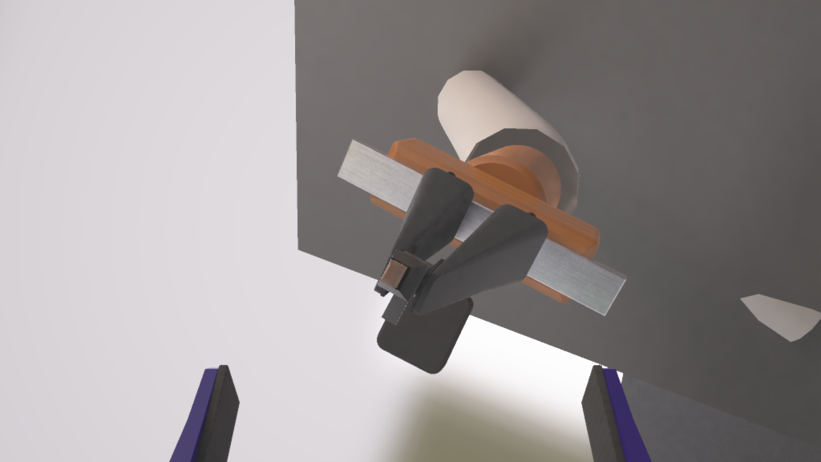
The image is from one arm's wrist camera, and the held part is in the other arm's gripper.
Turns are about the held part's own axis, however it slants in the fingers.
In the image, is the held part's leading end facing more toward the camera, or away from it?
toward
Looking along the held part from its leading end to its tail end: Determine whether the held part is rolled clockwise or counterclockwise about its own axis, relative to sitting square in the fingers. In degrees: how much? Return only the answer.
clockwise, 0.1°
